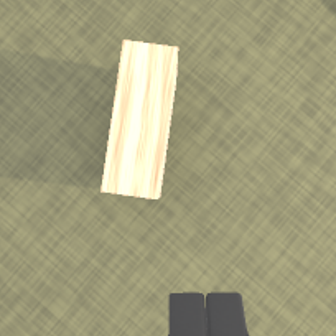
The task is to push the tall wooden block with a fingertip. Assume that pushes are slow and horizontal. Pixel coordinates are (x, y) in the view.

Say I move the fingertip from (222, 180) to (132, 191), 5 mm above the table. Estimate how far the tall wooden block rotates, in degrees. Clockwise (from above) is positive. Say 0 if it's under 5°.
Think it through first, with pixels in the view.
In the view, it goes mostly left.
The center of mass is at (144, 128). Projected to the push's height, it's at (146, 134).
The push's line passes below the center of mass.
Pushing left, below the center of mass, turns it clockwise.
Answer: 33
